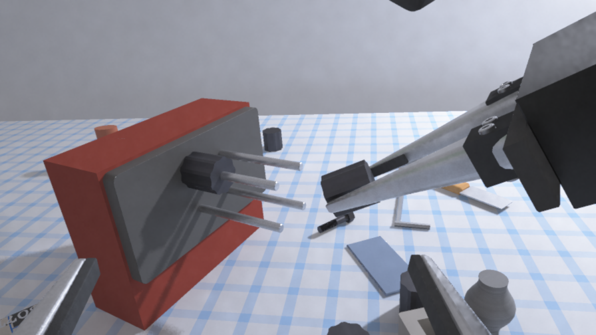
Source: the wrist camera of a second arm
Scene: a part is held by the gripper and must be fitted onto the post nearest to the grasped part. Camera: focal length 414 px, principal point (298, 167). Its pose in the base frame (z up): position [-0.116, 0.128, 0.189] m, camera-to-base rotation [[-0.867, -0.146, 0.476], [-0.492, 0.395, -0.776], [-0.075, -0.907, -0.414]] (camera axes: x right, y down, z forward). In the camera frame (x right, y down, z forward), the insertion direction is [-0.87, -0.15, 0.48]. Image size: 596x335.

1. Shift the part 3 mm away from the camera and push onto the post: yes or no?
No. That move goes the wrong way. Tilt the part's back end 31° down in the image and 8° towards the camera, pivoting on its leading end. Shift the part 3 mm towards the camera. Then guide it straight on.
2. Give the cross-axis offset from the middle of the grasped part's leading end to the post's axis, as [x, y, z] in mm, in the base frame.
[0.0, 2.7, 1.5]
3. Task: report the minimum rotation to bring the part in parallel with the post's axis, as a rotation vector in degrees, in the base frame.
[0, -22, -22]
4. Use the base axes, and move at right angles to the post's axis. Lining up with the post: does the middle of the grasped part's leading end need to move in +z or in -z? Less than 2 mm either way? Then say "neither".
neither
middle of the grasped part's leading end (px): (329, 196)
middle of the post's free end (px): (277, 186)
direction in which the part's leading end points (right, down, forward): [-0.89, 0.36, 0.27]
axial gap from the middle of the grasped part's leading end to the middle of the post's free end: 31 mm
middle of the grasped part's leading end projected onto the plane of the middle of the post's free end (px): (279, 186)
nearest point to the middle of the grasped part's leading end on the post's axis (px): (327, 196)
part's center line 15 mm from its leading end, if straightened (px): (356, 201)
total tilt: 31°
